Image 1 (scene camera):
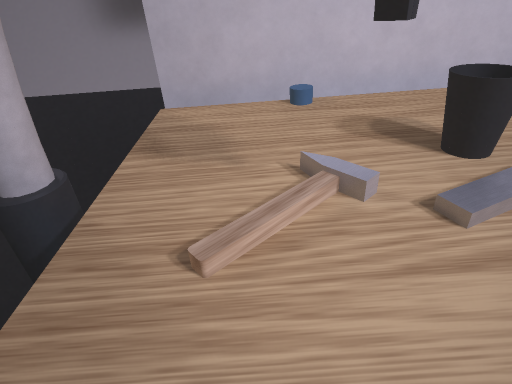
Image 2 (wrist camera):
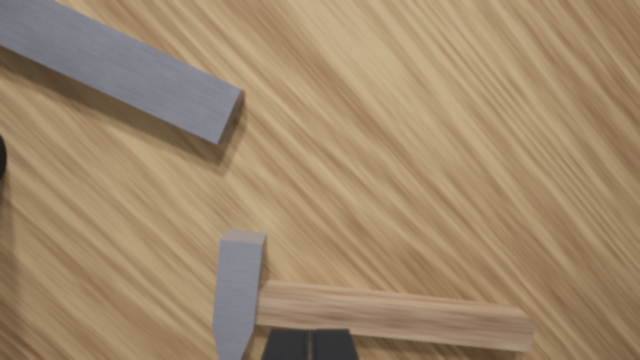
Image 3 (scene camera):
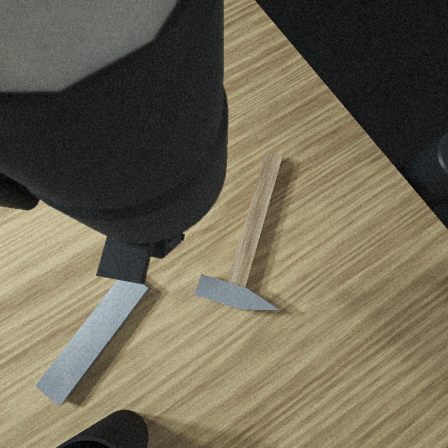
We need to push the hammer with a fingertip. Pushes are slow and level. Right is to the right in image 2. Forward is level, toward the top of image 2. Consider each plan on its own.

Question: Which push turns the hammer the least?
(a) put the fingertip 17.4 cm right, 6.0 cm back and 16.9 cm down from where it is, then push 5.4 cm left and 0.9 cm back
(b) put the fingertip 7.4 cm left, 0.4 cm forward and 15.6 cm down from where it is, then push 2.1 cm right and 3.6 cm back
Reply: (a)
